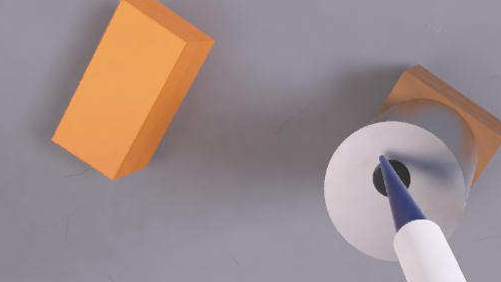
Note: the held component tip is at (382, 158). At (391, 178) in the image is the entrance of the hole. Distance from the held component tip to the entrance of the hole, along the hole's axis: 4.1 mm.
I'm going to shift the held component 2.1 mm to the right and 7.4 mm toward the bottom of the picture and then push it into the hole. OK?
No. Tilt the held component's rear end 20° to the left and 17° toward the top of the picture, pivoting on its leading end. Then make that move, and guide it straight in.
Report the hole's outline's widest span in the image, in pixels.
39 px
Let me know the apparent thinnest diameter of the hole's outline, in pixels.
37 px
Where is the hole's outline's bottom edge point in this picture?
(392, 197)
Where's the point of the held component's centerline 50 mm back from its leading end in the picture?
(419, 243)
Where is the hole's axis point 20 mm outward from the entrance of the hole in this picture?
(380, 191)
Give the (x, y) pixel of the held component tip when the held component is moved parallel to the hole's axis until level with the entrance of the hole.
(384, 155)
